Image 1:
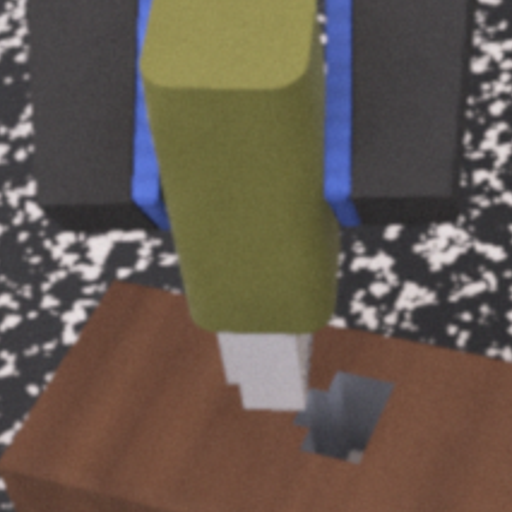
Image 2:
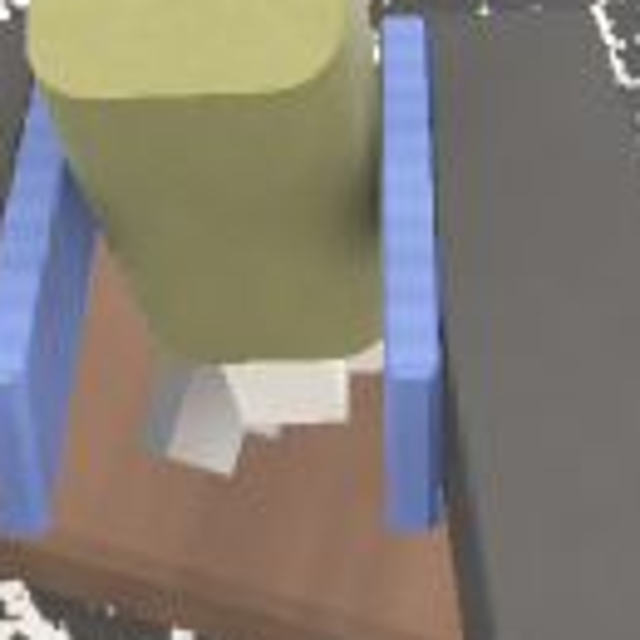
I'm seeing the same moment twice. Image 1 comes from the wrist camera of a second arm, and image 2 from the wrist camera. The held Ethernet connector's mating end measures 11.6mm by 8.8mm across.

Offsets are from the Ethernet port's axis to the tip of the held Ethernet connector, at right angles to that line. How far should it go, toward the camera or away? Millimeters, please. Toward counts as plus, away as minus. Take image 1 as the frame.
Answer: +1 mm
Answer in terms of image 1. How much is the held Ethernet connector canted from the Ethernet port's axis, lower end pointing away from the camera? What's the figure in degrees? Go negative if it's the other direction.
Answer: 6
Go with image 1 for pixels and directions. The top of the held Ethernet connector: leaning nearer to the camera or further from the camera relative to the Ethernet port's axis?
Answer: nearer
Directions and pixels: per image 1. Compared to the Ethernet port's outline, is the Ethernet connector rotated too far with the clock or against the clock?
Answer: against
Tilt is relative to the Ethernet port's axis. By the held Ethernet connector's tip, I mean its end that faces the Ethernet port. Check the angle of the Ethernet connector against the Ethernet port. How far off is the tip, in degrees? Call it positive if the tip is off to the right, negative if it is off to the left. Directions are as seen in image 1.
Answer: -2°
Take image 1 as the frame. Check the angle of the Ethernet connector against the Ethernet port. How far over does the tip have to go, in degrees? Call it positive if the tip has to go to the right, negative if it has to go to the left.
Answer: +2°
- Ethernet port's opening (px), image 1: x=347, y=416
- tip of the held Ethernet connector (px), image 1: x=279, y=367
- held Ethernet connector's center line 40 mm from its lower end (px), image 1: x=239, y=103
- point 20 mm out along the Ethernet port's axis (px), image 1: x=326, y=295
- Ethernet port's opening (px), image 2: x=208, y=376
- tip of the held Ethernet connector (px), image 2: x=297, y=338
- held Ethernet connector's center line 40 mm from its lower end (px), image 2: x=213, y=47
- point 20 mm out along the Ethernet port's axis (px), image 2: x=181, y=292
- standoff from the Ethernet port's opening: 9 mm
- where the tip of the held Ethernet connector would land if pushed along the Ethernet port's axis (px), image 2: x=302, y=373
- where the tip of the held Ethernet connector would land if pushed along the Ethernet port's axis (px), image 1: x=291, y=418
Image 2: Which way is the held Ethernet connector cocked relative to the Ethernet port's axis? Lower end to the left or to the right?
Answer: right
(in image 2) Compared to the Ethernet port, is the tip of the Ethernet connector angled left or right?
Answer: Right.
